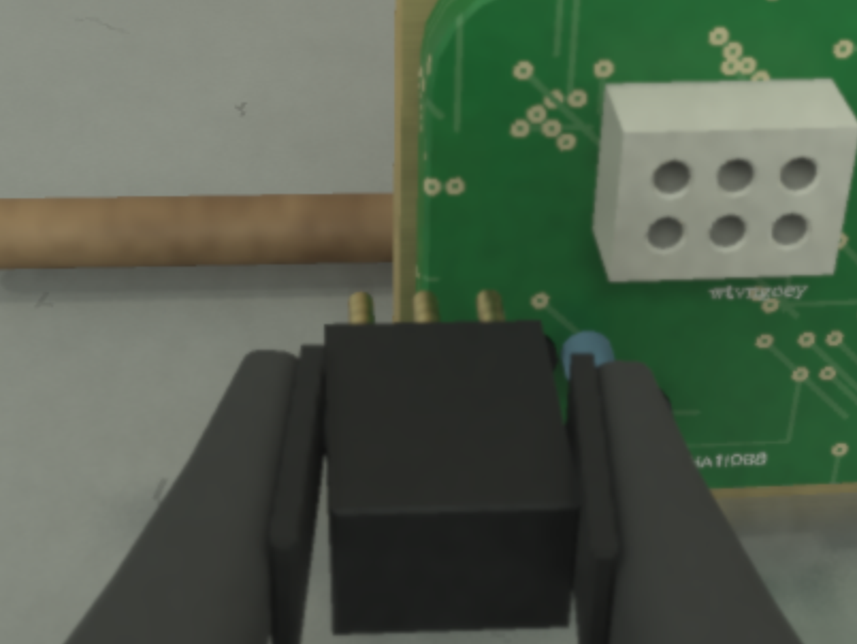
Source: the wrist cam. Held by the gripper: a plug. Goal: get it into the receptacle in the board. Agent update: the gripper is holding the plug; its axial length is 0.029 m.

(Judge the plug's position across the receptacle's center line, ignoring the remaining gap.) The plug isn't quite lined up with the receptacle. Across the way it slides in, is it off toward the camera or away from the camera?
away
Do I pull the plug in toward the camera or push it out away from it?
Pull it in toward the camera, 1 mm.
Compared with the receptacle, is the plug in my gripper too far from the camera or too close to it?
It's too far from the camera.
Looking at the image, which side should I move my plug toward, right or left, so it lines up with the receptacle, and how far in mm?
Right, 26 mm
